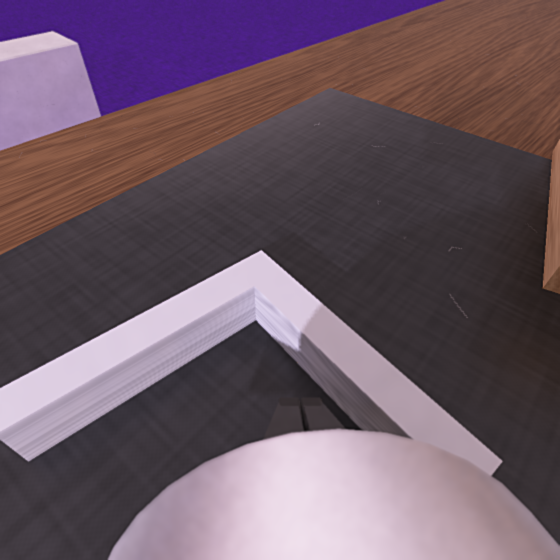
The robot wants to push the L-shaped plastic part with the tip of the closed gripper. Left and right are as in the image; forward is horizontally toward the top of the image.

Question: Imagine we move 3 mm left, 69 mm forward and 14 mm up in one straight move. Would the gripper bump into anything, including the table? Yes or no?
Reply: Yes
